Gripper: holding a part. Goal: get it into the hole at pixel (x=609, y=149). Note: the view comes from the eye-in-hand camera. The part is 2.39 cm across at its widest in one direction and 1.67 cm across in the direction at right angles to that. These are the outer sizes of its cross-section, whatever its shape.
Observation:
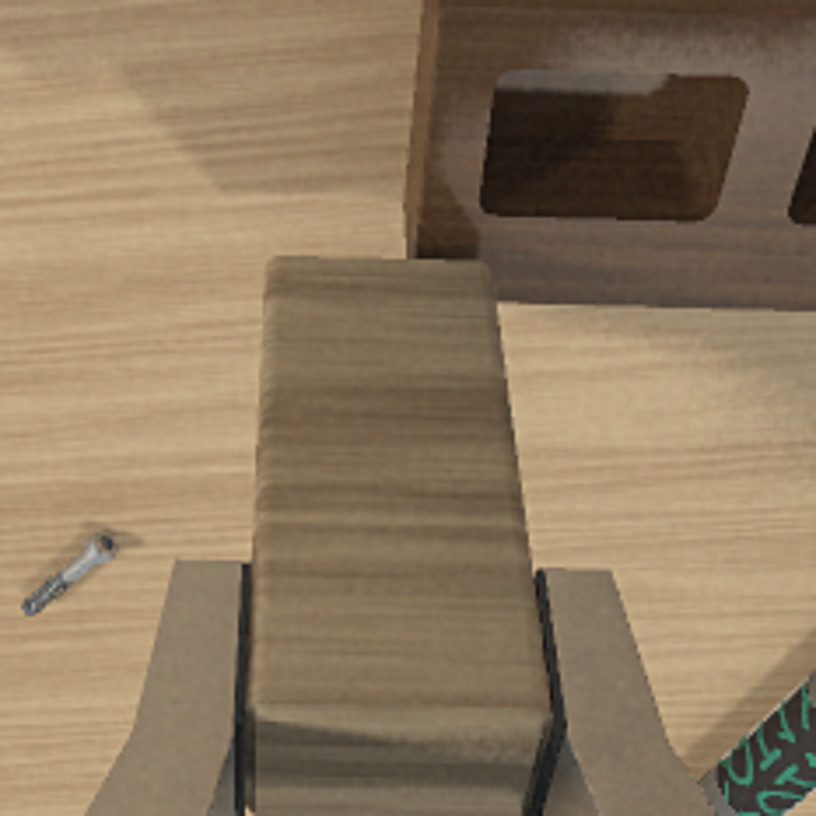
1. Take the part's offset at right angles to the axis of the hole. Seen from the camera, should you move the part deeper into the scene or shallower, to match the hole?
Shallower
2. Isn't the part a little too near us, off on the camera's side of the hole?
No
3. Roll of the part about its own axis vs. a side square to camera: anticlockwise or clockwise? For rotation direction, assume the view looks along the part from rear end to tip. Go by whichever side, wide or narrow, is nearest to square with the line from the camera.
clockwise
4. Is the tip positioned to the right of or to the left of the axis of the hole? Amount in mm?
left, 26.3 mm
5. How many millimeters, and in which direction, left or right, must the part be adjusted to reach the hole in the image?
26.3 mm, right
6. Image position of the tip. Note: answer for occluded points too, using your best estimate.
[374, 312]
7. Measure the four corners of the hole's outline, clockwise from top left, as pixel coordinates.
[496, 68], [753, 76], [712, 222], [476, 215]
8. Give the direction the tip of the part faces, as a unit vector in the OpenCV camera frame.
[0.00, -0.69, 0.73]
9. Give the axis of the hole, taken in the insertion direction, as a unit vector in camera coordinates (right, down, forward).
[0.00, -0.69, 0.73]
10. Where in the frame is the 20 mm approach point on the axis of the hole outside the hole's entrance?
[642, 277]
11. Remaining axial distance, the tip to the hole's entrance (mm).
2.9 mm
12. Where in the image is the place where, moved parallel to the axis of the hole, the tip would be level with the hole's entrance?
[373, 295]
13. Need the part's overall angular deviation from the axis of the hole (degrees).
0 deg
